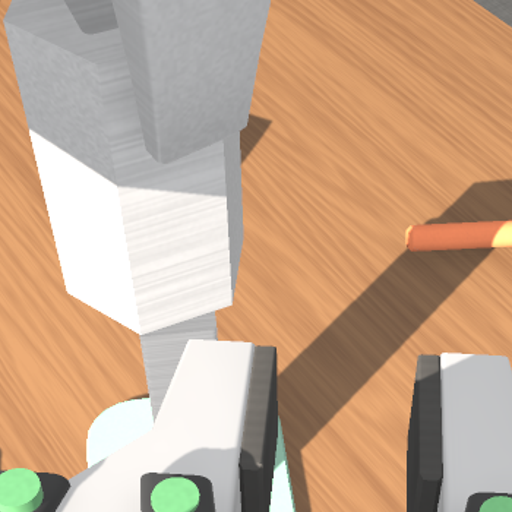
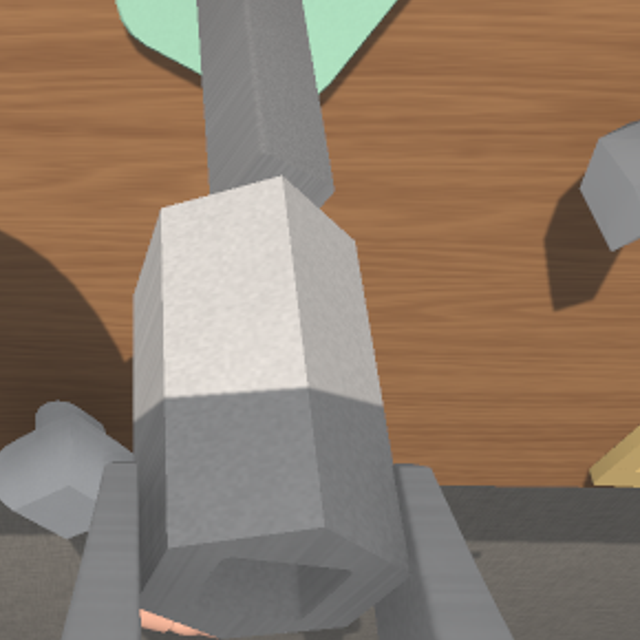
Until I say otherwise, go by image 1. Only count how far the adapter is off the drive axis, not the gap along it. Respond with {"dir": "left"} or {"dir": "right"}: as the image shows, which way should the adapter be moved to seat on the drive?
{"dir": "right"}

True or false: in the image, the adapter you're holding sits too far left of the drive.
True

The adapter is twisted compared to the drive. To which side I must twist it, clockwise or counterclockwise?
Clockwise

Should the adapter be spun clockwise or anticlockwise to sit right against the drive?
clockwise

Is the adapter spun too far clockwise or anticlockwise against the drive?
anticlockwise

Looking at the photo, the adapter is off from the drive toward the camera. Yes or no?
Yes

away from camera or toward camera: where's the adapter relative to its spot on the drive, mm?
toward camera, 8.3 mm

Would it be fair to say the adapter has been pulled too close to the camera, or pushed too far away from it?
pulled
